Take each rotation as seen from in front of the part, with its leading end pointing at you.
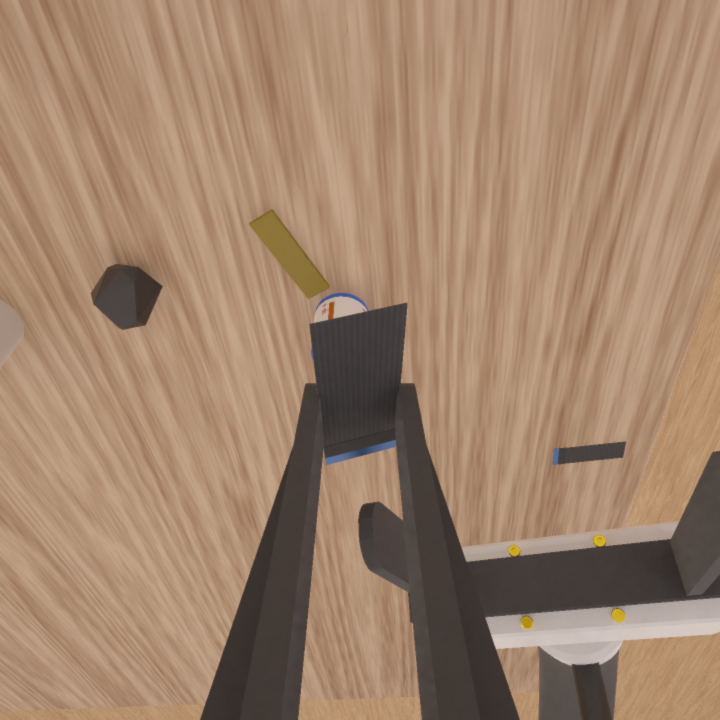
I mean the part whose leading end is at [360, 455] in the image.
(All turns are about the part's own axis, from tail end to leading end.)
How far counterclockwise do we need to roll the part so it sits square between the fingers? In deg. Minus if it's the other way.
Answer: 16
